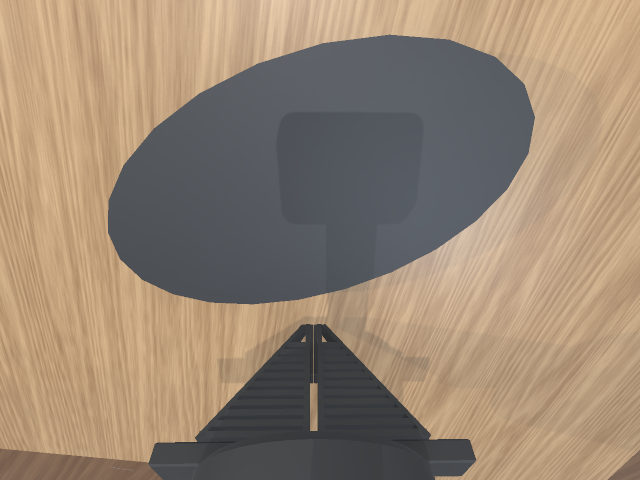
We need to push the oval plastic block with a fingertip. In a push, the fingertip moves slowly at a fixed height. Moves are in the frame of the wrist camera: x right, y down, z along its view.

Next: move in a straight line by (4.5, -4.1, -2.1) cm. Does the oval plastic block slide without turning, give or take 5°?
No.
